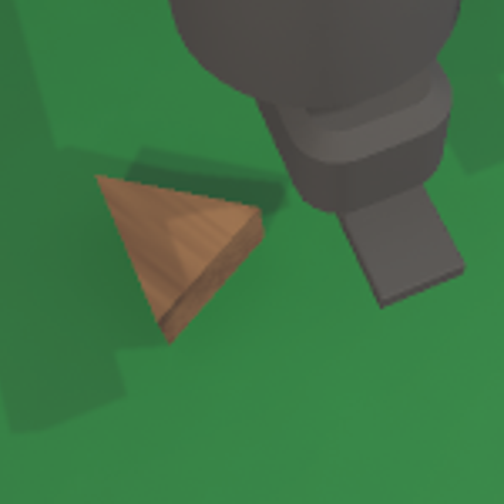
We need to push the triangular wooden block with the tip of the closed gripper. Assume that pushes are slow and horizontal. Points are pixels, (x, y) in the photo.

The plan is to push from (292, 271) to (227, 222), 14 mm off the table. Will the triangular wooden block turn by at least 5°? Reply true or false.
true
